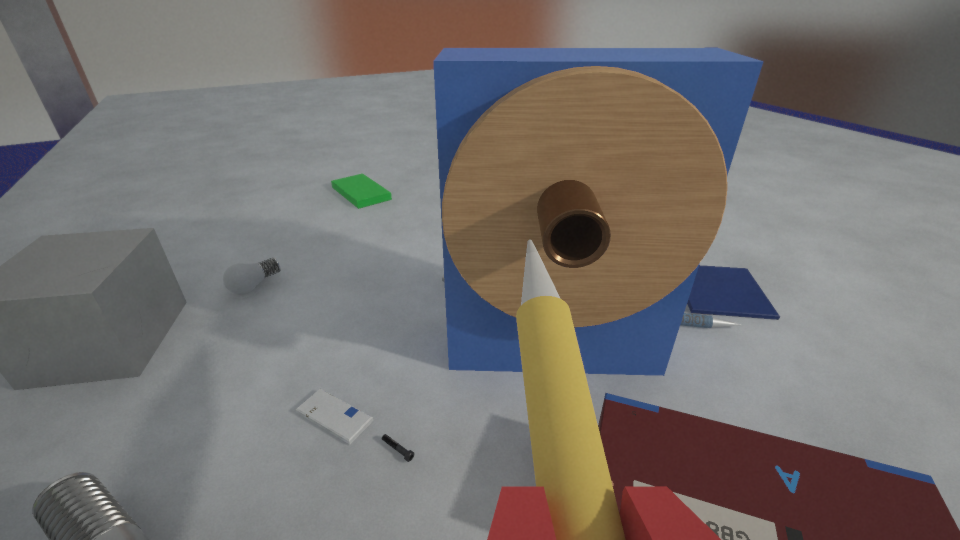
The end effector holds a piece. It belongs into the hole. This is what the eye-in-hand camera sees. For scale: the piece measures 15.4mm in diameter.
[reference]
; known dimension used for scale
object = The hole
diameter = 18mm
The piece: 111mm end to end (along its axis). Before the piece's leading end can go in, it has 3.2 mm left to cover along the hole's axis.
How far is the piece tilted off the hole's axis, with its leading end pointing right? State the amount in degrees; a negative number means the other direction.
-1

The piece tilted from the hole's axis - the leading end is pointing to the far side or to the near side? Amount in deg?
Near side, 9°

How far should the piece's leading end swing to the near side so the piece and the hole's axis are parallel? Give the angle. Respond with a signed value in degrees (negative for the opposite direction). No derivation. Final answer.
-9

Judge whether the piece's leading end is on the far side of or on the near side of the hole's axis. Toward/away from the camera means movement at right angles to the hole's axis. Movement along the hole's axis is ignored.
Near side

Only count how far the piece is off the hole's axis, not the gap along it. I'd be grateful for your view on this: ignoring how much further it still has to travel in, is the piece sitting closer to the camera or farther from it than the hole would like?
closer

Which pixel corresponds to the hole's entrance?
(576, 240)

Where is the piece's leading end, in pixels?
(529, 241)

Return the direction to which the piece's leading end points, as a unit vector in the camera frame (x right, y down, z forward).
[-0.02, -0.67, 0.75]

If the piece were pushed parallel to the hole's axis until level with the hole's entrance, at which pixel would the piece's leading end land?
(529, 237)
